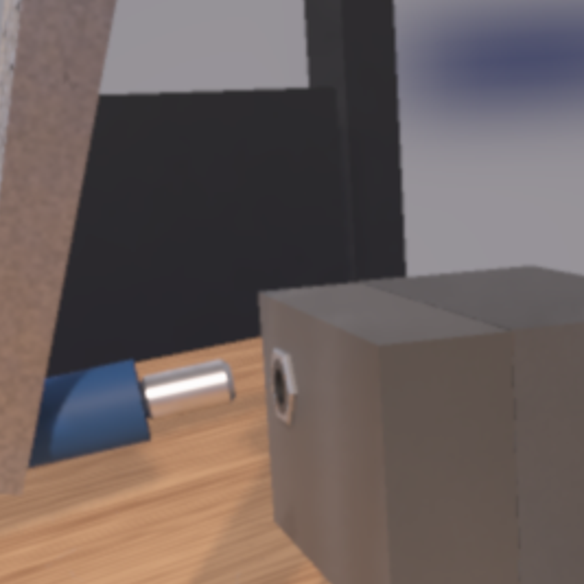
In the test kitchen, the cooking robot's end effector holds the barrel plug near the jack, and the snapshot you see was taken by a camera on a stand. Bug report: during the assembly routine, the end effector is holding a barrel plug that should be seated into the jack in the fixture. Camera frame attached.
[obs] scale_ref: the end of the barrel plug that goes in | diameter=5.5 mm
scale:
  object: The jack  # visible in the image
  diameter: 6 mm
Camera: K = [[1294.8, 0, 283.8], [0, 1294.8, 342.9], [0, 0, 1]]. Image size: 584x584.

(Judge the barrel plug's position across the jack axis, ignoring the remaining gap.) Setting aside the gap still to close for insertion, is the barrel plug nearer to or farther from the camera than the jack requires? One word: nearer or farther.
nearer
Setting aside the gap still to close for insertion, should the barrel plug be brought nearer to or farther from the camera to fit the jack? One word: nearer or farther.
farther
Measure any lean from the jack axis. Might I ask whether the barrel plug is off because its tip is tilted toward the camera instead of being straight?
Yes
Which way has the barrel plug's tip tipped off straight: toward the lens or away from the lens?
Toward the lens, by 10°.
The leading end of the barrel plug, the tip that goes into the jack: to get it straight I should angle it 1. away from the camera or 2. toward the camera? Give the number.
1
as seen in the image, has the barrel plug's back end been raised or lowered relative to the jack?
it's been lowered.
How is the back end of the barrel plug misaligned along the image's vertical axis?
Tilted down
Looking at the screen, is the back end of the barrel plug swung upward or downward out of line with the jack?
downward
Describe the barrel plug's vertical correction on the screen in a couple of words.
Move it down
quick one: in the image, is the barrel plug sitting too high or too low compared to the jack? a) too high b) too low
a
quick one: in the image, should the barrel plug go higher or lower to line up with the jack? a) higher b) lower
b
